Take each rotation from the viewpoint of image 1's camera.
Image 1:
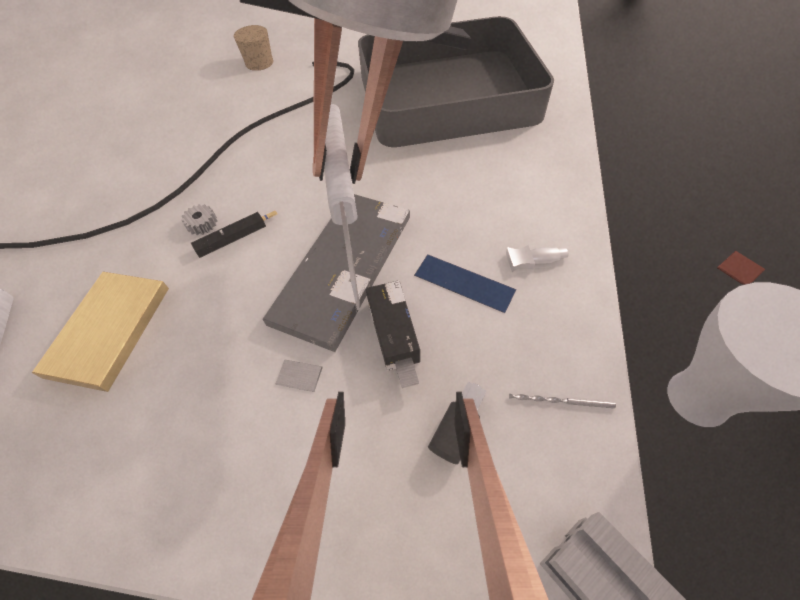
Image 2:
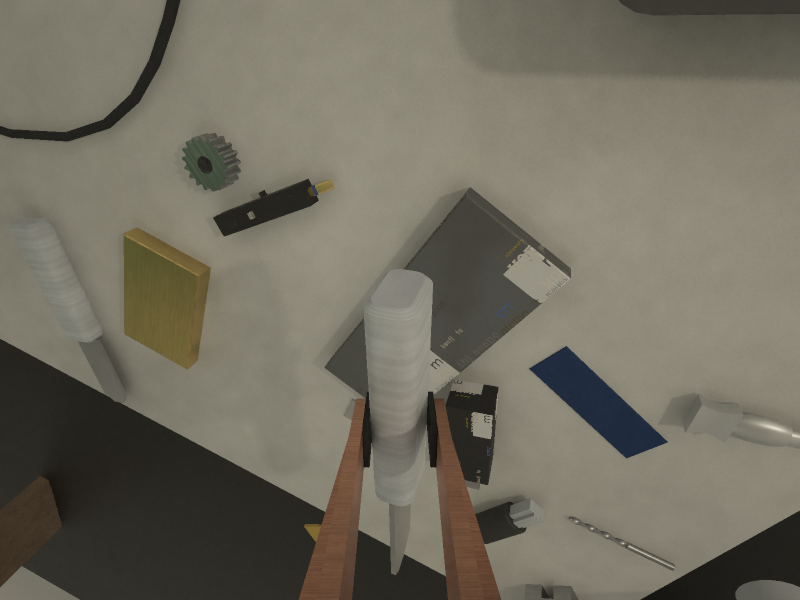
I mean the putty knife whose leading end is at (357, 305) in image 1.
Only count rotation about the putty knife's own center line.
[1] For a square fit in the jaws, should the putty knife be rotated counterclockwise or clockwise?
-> Clockwise
